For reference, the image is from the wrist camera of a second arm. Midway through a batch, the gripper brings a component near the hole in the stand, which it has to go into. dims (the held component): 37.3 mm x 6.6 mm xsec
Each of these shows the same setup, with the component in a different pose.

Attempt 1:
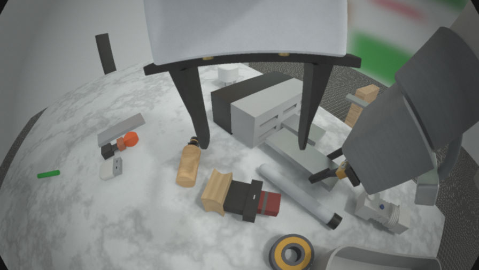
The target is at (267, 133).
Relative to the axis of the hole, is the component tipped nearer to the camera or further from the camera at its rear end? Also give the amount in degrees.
0°
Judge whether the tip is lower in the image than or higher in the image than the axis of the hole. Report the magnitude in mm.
Higher, 3.6 mm
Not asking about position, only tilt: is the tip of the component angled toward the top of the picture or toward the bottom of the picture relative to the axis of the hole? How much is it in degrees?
Up, 3°
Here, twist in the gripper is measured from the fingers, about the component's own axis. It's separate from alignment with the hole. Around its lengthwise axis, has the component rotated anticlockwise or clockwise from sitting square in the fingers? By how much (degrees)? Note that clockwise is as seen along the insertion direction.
0°

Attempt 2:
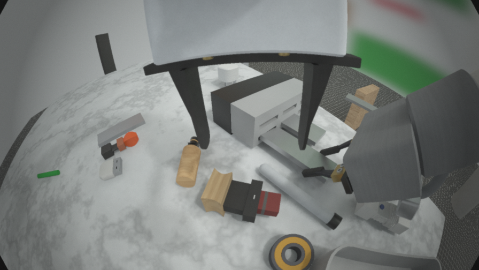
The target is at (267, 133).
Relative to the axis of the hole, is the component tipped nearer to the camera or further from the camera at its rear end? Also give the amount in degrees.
Nearer, 1°
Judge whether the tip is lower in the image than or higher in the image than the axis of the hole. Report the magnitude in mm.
Higher, 1.6 mm
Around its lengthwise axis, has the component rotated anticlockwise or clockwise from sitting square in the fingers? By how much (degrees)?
Clockwise, 8°

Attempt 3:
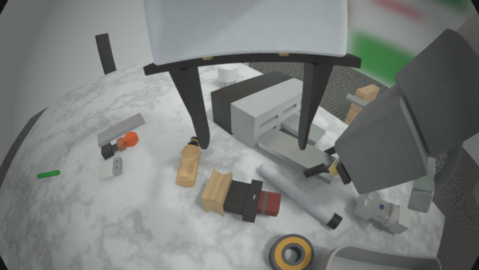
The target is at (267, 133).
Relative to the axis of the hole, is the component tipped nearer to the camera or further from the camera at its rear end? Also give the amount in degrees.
0°
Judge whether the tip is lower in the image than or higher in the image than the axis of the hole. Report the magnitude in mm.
Lower, 4.7 mm
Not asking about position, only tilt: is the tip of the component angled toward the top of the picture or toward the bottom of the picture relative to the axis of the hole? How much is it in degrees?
Down, 6°
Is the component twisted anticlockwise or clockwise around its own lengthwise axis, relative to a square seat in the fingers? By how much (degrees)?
Anticlockwise, 1°
